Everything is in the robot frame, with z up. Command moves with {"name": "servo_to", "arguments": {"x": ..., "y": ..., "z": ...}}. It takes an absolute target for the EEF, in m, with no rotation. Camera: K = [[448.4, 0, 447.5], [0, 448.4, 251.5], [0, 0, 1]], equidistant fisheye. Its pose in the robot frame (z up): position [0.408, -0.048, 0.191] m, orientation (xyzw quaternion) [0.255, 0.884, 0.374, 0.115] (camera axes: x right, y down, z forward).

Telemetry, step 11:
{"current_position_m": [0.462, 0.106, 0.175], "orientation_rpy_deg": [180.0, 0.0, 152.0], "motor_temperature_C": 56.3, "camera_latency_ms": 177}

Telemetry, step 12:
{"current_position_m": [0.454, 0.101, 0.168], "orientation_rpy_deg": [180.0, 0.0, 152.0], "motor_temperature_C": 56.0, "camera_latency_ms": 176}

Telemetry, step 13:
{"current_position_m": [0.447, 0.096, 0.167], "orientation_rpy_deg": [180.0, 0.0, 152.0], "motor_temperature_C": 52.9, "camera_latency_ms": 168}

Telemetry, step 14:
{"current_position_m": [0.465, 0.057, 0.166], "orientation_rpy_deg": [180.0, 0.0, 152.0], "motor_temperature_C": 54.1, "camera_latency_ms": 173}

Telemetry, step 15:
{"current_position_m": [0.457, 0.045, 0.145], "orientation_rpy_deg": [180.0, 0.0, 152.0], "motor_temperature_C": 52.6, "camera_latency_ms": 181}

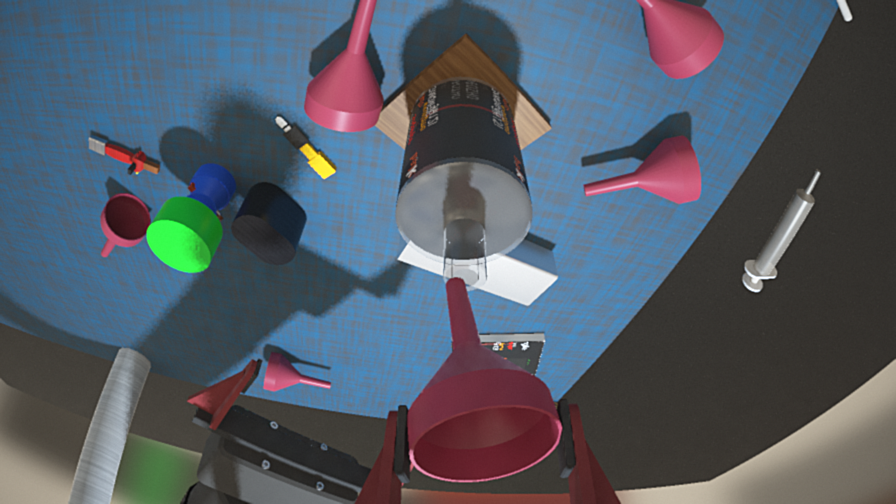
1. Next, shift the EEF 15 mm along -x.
{"name": "servo_to", "arguments": {"x": 0.442, "y": 0.045, "z": 0.145}}

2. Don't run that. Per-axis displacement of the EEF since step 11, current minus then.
[-0.005, -0.061, -0.030]

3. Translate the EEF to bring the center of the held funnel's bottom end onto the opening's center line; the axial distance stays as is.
{"name": "servo_to", "arguments": {"x": 0.454, "y": 0.046, "z": 0.145}}
